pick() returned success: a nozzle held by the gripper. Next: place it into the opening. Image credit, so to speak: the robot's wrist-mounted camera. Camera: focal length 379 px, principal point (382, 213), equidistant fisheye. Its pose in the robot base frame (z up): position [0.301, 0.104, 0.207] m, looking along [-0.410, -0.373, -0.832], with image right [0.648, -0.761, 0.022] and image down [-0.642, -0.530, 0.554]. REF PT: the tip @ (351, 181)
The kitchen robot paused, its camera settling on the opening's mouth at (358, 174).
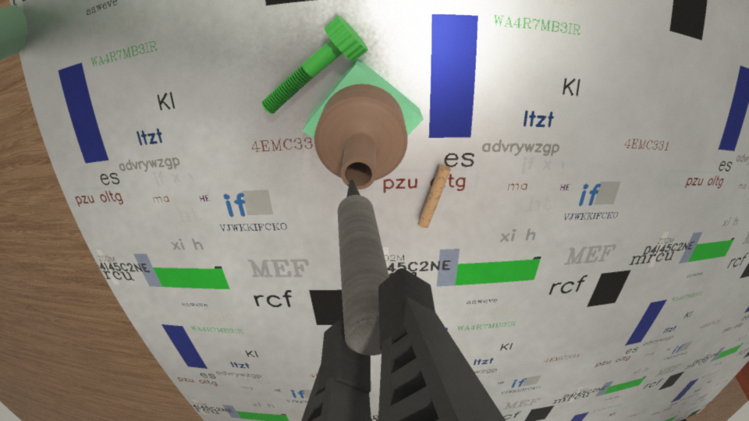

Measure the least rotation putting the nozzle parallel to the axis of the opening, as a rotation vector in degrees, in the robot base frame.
[-1, -8, 0]
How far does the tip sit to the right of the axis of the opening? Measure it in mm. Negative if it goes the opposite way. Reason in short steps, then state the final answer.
Tip at (351, 181), opening at (358, 174)
Gap along the axis ≈ 0.3 mm
Pushed straight in, it lands at (351, 180)
Its miss has a component of 6.3 px to the left
Scale that way ≈ 2.1 px/mm
Offset = 6.3 / 2.1 = 3.0 mm
Final answer: -3.0
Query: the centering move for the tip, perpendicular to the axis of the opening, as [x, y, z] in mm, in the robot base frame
[4.9, -0.3, 0.0]
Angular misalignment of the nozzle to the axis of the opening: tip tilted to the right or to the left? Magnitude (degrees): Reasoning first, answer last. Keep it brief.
Tip at (351, 181)
50 mm back along its center line: (358, 235)
If it were straight, that would be at (345, 246)
The difference has a component of 12.8 px to the right
At about 2.74 px/mm, that's 12.8 / 2.74 = 4.7 mm
Its tail end leans asin(4.7 / 50) = 5° that way, so its tip points to the left
Final answer: Left, 5°
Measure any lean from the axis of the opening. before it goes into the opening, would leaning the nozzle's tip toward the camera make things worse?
no
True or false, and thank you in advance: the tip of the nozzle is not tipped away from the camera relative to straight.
False
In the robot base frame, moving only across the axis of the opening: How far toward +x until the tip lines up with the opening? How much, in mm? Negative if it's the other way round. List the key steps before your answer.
Move to the right ≈ 3.0 mm, along [0.56, -0.83, 0.00]
Move further from the camera ≈ -3.9 mm, along [-0.83, -0.56, 0.00]
x: 3.0 × 0.56 + -3.9 × -0.83 = 4.9 mm
Final answer: 4.9
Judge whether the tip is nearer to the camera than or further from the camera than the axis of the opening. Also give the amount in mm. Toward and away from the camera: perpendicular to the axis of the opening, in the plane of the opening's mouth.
Further, 3.9 mm
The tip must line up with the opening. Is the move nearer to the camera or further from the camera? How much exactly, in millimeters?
Nearer, 3.9 mm
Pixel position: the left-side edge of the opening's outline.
(344, 173)
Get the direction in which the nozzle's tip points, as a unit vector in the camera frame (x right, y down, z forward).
[-0.13, -0.47, 0.88]
